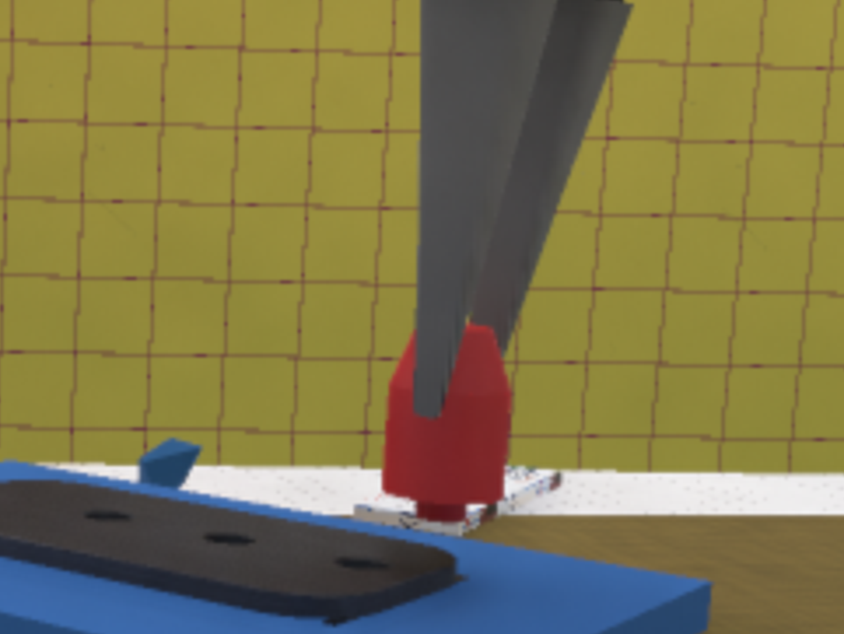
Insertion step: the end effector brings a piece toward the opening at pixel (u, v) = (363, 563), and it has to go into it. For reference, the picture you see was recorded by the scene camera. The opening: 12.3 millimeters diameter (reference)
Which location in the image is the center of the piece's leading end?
(439, 518)
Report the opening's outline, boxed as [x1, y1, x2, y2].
[336, 557, 390, 569]
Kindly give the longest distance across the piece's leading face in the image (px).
50
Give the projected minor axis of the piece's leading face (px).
9
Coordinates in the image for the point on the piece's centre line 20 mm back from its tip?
(446, 435)
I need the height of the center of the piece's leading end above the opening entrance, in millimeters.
7.5
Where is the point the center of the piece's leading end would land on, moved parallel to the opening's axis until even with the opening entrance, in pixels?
(437, 548)
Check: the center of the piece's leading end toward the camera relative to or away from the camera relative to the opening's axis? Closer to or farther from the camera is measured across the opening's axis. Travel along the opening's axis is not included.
away
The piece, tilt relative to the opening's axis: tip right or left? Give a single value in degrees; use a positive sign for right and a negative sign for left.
0.0
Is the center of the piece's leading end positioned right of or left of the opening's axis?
right
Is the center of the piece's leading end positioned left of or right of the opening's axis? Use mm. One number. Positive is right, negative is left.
16.5
